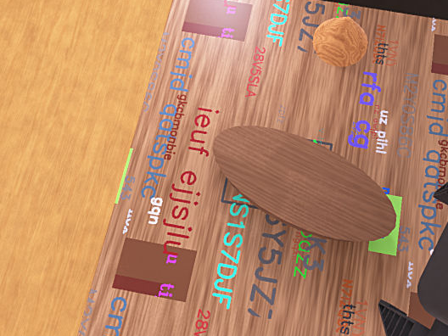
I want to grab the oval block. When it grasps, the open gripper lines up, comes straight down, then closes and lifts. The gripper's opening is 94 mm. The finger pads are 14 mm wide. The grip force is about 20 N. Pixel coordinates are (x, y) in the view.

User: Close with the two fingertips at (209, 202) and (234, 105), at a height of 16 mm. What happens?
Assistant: It slips out as the fingers close.
